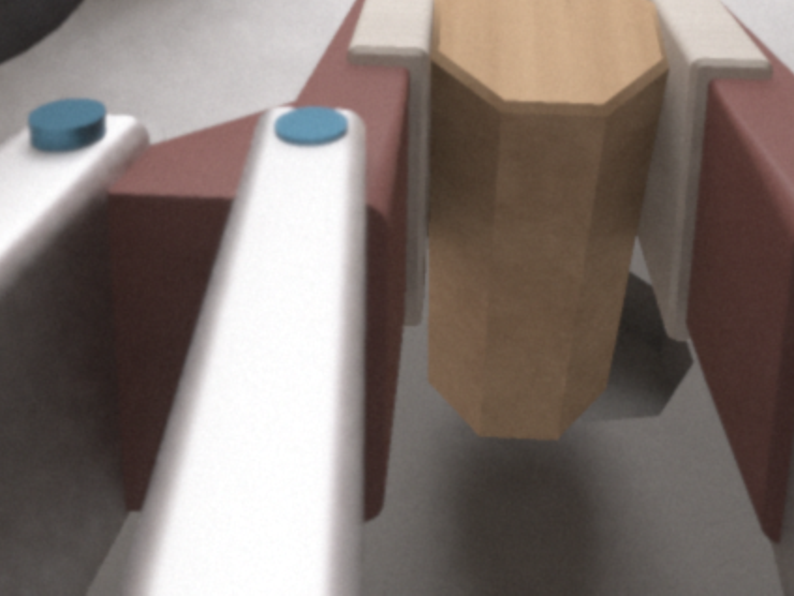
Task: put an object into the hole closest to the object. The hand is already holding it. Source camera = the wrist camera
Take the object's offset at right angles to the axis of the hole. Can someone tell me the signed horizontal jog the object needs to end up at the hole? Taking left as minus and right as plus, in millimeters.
+10 mm
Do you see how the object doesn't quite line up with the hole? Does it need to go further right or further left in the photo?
It needs to go further right.
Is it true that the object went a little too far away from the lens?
No
